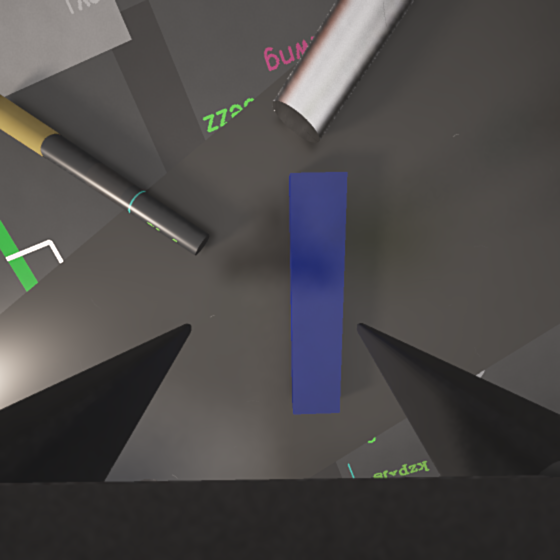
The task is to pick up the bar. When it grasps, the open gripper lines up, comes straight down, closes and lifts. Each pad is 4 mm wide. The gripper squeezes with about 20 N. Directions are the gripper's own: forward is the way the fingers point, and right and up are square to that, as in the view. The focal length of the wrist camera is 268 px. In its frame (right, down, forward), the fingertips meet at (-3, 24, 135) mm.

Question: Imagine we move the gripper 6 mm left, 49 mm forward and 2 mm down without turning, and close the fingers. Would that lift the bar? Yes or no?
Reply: No

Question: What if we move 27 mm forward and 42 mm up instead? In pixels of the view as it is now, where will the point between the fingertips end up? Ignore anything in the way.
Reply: (274, 238)

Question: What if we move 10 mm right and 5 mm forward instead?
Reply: (293, 323)

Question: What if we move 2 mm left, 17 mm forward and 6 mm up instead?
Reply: (270, 305)
